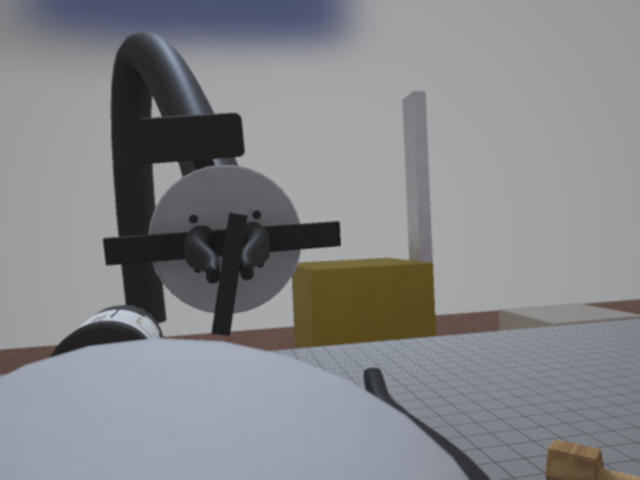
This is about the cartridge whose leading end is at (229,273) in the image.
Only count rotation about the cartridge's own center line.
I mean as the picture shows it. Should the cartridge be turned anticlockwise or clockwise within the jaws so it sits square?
anticlockwise
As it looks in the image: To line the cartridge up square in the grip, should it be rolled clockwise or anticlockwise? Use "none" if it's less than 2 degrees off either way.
anticlockwise
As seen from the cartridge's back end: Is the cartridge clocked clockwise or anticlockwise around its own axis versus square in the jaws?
anticlockwise
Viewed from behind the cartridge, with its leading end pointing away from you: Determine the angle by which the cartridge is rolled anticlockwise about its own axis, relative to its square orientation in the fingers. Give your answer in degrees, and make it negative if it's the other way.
12.7
